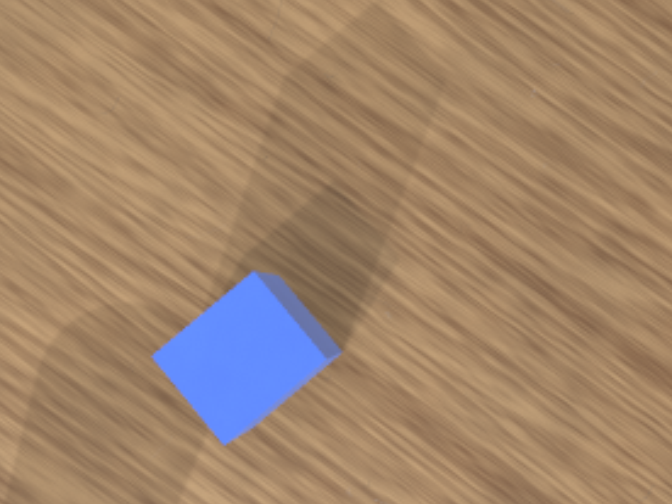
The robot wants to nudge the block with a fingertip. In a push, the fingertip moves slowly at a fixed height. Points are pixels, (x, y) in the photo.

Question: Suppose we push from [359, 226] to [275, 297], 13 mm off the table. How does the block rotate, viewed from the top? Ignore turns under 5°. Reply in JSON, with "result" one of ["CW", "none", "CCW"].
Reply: {"result": "CCW"}
